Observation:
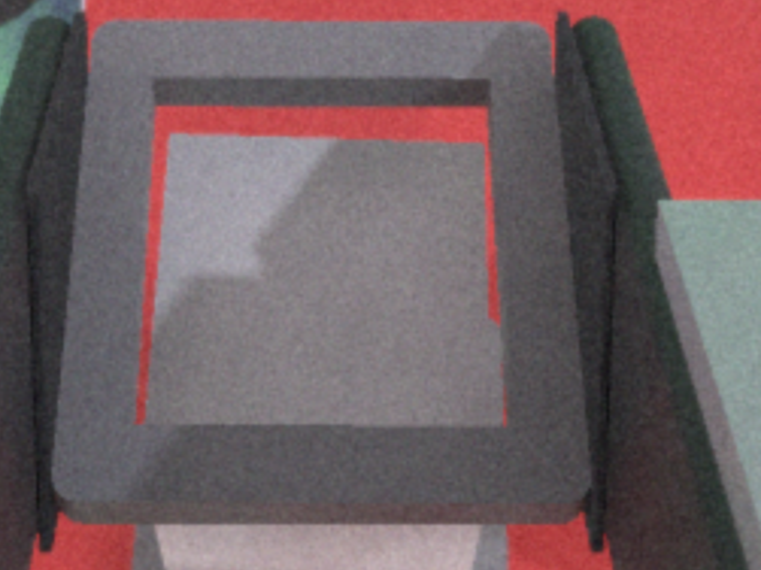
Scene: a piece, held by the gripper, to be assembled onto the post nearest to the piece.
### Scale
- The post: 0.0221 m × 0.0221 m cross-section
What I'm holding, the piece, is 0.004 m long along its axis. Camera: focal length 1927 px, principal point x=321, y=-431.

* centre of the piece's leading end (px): x=321, y=267
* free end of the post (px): x=321, y=296
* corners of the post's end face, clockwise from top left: x=169, y=133, x=484, y=142, x=492, y=479, x=140, y=467
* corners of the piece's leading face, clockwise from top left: x=98, y=50, x=543, y=51, x=586, y=526, x=55, y=525
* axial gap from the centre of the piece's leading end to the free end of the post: 4.8 mm
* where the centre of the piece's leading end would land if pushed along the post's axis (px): x=321, y=294
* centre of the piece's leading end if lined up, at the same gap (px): x=321, y=269
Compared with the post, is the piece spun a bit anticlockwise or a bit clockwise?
anticlockwise
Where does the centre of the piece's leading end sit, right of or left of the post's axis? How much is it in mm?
0.0 mm
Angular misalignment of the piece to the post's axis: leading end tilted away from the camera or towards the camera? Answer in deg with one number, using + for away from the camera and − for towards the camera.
-3
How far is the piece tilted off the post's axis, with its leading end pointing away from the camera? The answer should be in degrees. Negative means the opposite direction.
-3
